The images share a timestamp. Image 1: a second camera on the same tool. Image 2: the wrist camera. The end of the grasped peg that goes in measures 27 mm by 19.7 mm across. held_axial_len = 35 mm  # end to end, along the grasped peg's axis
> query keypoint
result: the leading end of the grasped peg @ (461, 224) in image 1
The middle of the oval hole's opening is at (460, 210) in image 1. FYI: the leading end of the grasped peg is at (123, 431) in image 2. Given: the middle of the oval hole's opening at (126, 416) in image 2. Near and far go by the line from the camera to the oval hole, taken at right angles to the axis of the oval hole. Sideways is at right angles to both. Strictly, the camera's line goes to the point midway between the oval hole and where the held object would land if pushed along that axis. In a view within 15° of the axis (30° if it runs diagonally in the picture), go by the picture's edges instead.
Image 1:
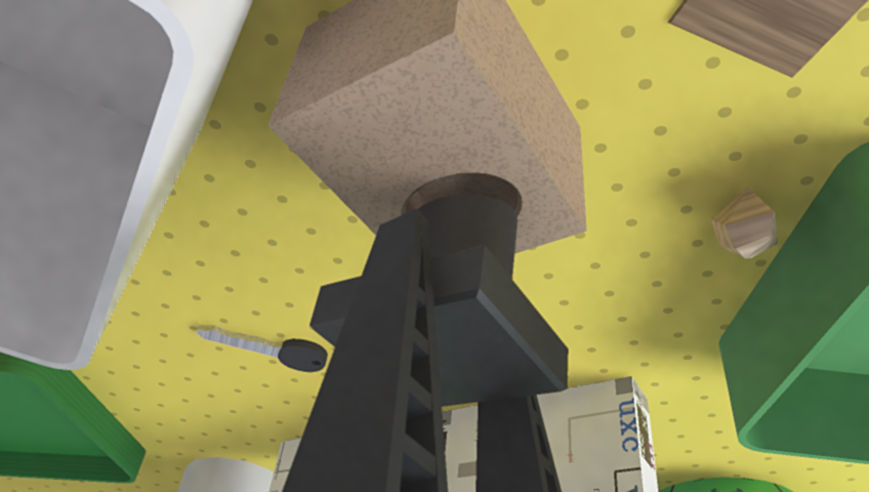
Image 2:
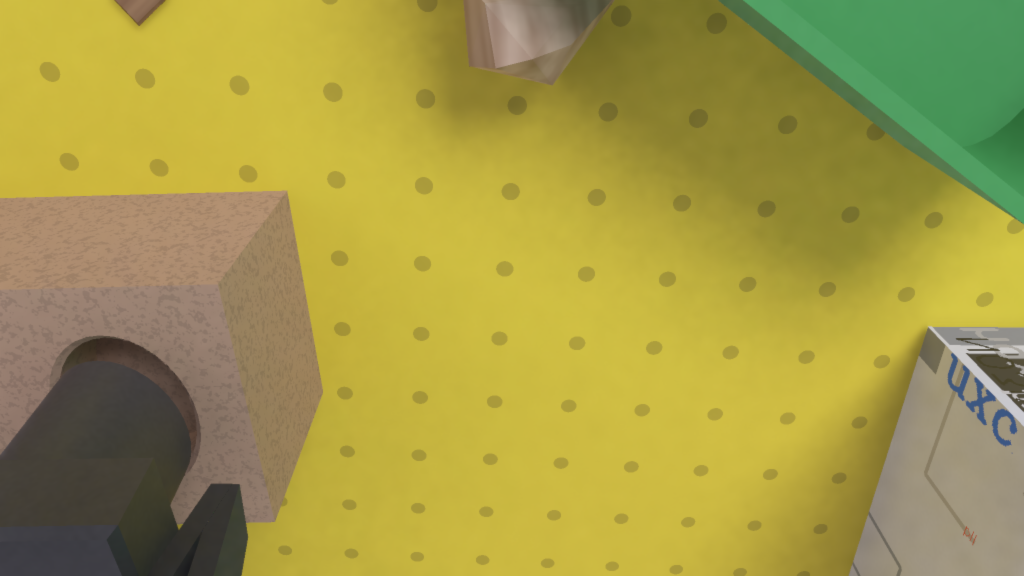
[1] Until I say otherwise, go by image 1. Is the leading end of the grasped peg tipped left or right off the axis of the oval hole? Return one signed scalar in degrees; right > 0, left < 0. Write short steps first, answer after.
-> Leading end at (461, 224)
30 mm back along its center line: (443, 338)
If it were straight, that would be at (450, 335)
The difference has a component of 6.6 px left
At about 4.95 px/mm, that's 6.6 / 4.95 = 1.3 mm
Its tail end leans asin(1.3 / 30) = 2° that way, so its leading end points right
=> 2
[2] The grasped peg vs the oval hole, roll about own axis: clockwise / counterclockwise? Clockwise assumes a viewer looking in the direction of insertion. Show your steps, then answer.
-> Across its leading end, its midline runs from (412, 238) to (513, 210)
Matched to the oval hole, that would run from (413, 238) to (513, 209)
So it's rolled about 2° clockwise
=> clockwise
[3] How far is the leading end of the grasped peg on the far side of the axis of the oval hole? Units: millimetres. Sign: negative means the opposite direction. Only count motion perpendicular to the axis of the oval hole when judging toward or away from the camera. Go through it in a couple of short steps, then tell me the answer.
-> Image 1: leading end at (461, 224), oval hole at (460, 210)
Image 2: leading end at (123, 431), oval hole at (126, 416)
Let g be the gap along the axis, d the offset away from image 1's camera, and s the offset to the right in image 1
s ≈ 0.5 mm
In image 1 it looks 3.2 mm out along the axis: 0.73 g + 0.69 d = 3.2
In image 2 it looks 0.9 mm across the axis (right is positive): 0.99 d - 0.11 s = 0.9
Solving: g = 3.5 mm, d = 1.0 mm
=> 1.0
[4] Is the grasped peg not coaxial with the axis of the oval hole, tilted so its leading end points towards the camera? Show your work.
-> If it were straight, the grasped peg would be seen about 48° from end-on
It's seen about 51° from end-on
Its tail end leans 51 - 48 = 3° away from the camera, so its leading end points towards the camera
=> yes
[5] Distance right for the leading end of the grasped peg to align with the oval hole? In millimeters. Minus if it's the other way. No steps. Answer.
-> -0.5
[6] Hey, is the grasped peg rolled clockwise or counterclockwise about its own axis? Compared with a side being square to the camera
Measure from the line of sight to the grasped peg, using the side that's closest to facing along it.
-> counterclockwise
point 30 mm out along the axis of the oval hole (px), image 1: (449, 317)
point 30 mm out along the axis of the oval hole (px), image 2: (14, 570)
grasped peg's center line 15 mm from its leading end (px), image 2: (76, 507)
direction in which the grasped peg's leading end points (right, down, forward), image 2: [-0.02, -0.53, 0.85]
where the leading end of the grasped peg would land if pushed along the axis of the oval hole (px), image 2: (133, 416)
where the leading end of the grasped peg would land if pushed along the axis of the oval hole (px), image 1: (462, 213)
